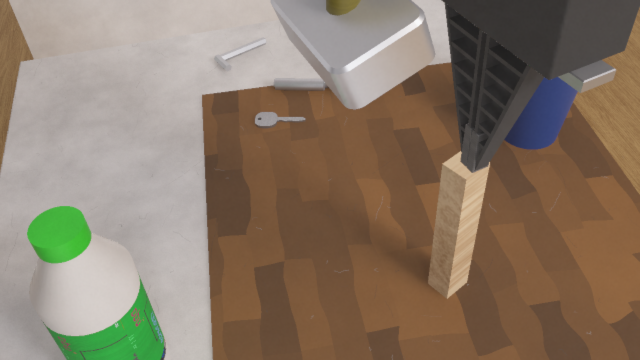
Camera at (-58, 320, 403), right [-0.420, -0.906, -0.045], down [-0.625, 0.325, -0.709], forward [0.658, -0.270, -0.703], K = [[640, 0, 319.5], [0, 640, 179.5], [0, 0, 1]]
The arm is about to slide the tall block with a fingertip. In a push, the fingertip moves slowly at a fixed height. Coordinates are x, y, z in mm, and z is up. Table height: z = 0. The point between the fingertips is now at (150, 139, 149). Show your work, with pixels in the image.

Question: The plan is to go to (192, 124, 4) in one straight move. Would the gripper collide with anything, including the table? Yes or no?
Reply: Path of the gripper's tip: (474, 164) to (436, 260)
Height above the table: 149 mm to 4 mm
After 25 mm, a finger hits the tall block at (469, 177).
Answer: Yes
